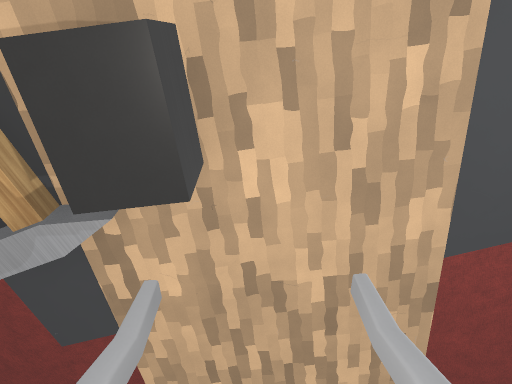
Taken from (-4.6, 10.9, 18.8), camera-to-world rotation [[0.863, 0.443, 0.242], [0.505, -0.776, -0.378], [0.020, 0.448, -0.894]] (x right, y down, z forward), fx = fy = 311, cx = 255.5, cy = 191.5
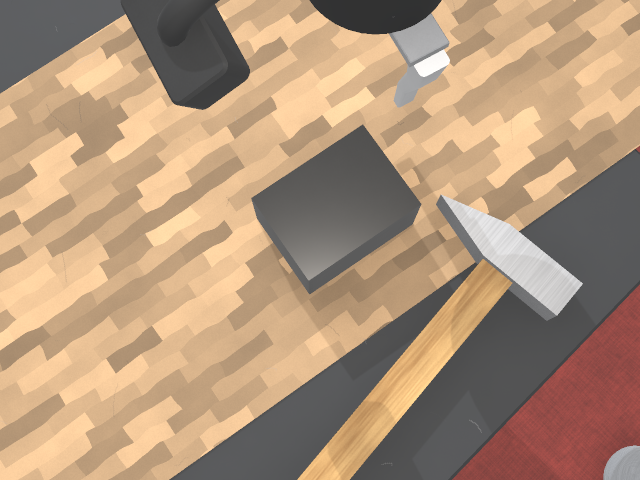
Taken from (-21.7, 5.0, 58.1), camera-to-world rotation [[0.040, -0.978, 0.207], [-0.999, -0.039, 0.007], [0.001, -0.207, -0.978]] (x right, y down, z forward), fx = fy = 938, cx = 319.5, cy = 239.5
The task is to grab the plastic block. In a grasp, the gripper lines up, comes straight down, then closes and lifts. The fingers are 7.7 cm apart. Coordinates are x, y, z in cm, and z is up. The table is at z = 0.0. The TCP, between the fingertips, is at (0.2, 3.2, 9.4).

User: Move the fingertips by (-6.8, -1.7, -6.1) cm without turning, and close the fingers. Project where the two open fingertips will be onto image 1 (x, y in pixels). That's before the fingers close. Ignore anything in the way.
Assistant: (59, 182) and (200, 178)

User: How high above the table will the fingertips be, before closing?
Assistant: 3.3 cm

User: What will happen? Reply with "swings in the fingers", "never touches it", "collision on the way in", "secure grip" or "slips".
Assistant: secure grip
